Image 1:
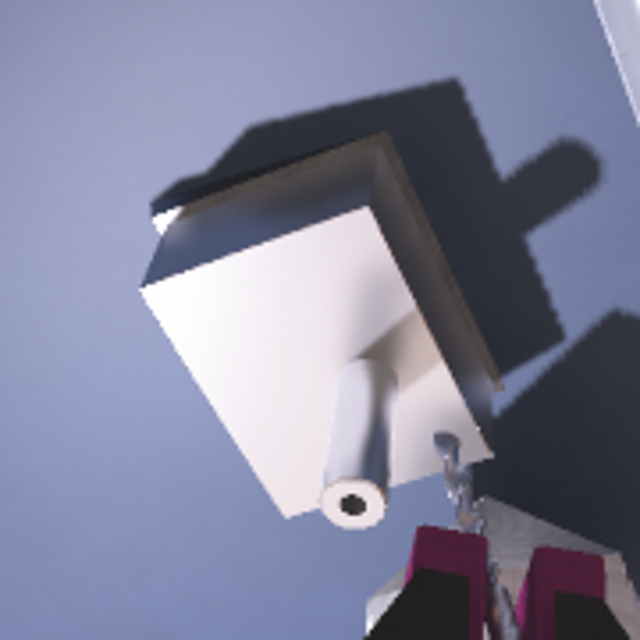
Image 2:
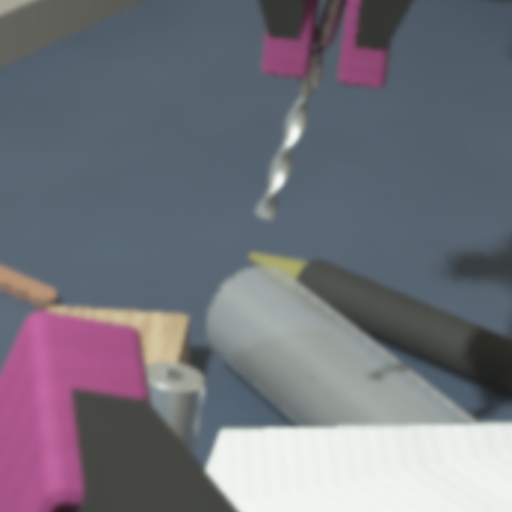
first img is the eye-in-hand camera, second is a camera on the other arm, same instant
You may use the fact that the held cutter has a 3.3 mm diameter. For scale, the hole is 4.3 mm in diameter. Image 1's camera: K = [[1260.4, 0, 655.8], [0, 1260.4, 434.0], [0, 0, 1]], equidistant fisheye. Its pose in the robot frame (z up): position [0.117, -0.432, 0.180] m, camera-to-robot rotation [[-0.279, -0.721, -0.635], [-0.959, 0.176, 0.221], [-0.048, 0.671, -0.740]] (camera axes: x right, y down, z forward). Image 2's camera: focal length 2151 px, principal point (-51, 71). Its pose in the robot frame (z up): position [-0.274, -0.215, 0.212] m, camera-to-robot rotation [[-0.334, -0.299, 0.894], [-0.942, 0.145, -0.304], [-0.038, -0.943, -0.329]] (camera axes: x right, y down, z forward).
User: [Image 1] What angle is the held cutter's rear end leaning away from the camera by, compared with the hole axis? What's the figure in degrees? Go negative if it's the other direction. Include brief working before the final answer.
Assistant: Leading end at (446, 437)
30 mm back along its center line: (491, 590)
If it were straight, that would be at (439, 617)
The difference has a component of 25.8 px nearer to the camera
At about 6.47 px/mm, that's 25.8 / 6.47 = 4.0 mm
Its rear end leans asin(4.0 / 30) = 8° that way, so its leading end points further from the camera
Answer: -8

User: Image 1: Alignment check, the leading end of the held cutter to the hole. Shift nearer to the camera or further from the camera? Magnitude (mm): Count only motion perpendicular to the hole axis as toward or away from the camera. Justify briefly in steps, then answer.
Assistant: Image 1: leading end at (446, 437), hole at (353, 505)
Image 2: leading end at (263, 216), hole at (173, 374)
Let g be the gap along the axis, d the offset away from image 1's camera, and s the offset to the right in image 1
s ≈ 11.8 mm
In image 1 it looks -9.7 mm out along the axis: 0.68 g + 0.73 d - 0.03 s = -9.7
In image 2 it looks 28.5 mm out along the axis: 0.92 g - 0.4 d + 0.01 s = 28.5
Solving: g = 18.0 mm, d = -29.6 mm
Answer: 29.6 mm further

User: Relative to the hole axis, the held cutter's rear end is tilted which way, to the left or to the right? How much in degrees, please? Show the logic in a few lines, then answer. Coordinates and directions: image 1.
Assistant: Leading end at (446, 437)
30 mm back along its center line: (491, 590)
If it were straight, that would be at (439, 617)
The difference has a component of 48.7 px to the right
At about 9.46 px/mm, that's 48.7 / 9.46 = 5.1 mm
Its rear end leans asin(5.1 / 30) = 10° that way, so its leading end points to the left
Answer: 10° right

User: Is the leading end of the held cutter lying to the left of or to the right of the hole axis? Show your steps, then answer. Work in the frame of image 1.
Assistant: Leading end at (446, 437), hole at (353, 505)
Gap along the axis ≈ 18.2 mm
Pushed straight in, it lands at (450, 351)
Its miss has a component of 82.8 px to the right
Scale that way ≈ 7.02 px/mm
Offset = 82.8 / 7.02 = 11.8 mm
Answer: Right
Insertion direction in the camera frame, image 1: [-0.10, -0.64, 0.77]
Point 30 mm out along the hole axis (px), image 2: (199, 196)
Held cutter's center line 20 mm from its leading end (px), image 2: (301, 105)
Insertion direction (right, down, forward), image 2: [-0.11, 0.95, 0.28]
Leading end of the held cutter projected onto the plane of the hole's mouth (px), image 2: (248, 316)
